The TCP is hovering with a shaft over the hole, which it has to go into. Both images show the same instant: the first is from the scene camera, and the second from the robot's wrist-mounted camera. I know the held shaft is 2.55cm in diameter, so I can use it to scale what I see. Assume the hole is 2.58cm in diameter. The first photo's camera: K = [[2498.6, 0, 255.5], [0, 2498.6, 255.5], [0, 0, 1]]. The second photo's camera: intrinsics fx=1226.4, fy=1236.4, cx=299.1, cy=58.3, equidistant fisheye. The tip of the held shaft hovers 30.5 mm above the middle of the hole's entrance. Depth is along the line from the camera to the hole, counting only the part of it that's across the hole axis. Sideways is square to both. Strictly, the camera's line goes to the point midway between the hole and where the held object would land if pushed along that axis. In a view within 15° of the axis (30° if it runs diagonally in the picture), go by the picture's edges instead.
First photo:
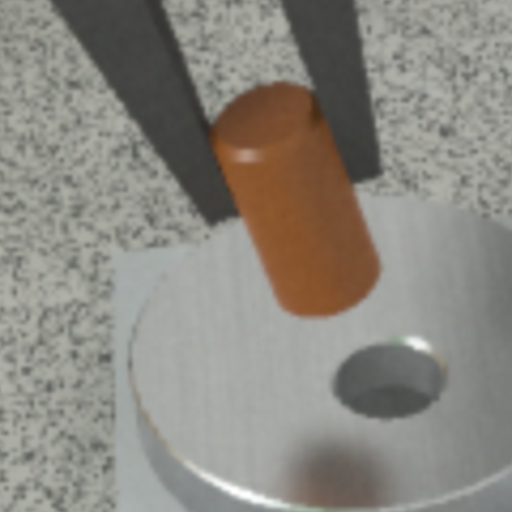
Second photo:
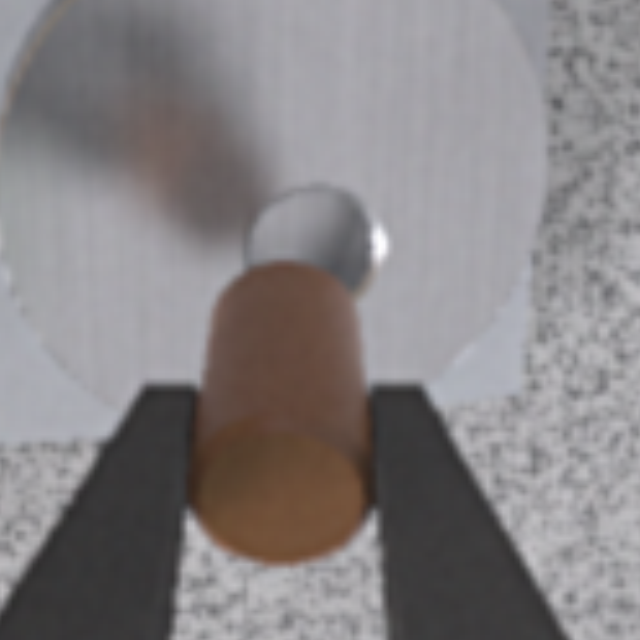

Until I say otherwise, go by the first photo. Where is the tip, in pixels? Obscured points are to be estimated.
(329, 283)

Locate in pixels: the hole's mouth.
(388, 376)

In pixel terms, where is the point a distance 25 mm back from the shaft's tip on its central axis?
(299, 205)

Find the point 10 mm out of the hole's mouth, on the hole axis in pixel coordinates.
(387, 345)

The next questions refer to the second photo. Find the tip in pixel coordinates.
(285, 324)

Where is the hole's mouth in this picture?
(314, 254)

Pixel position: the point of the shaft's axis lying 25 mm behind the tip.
(283, 398)

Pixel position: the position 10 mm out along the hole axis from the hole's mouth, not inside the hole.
(326, 274)

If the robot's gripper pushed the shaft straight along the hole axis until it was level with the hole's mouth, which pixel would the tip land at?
(251, 255)

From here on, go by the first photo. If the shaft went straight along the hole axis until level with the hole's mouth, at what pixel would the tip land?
(336, 379)

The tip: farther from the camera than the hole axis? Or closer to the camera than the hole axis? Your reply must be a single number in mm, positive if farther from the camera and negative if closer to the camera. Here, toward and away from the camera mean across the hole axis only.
0

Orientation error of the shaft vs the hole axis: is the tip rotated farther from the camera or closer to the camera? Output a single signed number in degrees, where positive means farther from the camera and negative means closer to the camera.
+1

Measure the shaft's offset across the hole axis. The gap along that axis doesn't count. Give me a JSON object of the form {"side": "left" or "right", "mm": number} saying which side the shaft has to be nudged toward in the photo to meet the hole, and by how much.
{"side": "right", "mm": 12}

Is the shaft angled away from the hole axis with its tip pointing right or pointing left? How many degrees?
13 degrees right

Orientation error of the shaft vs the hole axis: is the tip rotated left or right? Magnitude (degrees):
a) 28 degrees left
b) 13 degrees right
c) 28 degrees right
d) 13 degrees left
b

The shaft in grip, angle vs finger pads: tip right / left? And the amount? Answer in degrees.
0 degrees
